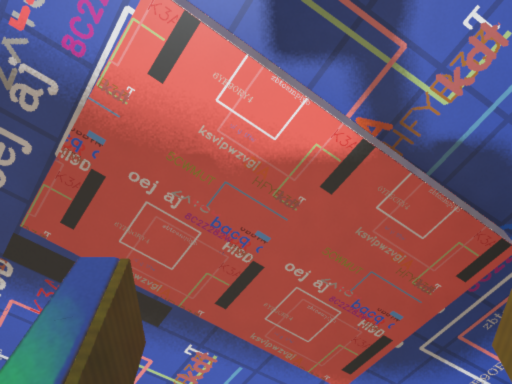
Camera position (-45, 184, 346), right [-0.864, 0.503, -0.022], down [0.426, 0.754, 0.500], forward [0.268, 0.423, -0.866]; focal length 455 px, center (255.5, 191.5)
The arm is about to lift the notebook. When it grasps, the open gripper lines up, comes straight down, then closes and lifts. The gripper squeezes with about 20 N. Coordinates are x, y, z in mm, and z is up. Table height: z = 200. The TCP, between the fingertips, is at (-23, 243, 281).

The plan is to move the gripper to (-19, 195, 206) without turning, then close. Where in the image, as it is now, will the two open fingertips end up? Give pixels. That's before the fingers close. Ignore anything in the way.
(92, 19) and (331, 16)

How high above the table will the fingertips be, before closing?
6 mm

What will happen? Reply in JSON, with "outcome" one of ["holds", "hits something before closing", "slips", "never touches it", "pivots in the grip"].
{"outcome": "slips"}
